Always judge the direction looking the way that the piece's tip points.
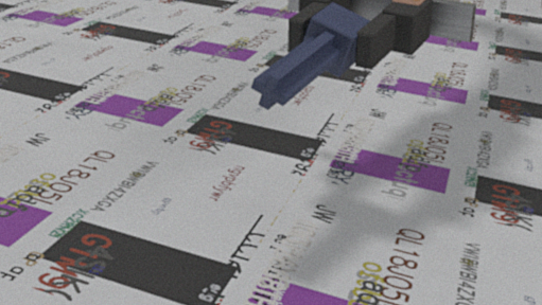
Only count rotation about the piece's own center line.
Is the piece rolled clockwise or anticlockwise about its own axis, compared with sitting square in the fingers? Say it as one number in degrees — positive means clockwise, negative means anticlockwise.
-17
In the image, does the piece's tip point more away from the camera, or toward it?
toward
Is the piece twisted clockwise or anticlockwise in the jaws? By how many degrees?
anticlockwise, 17°
